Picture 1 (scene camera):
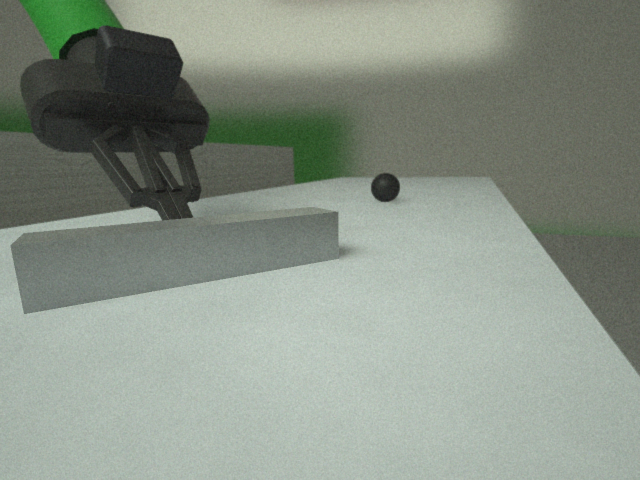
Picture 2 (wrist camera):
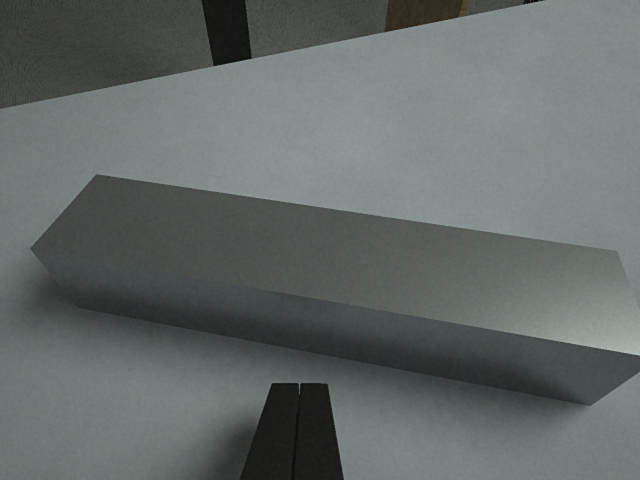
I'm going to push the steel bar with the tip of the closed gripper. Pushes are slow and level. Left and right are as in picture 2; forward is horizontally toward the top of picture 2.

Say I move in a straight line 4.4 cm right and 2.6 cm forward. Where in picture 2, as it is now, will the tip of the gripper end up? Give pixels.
(446, 314)

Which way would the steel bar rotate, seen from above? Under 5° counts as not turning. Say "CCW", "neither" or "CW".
CCW

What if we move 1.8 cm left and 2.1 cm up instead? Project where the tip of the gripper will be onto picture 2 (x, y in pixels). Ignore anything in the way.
(213, 364)
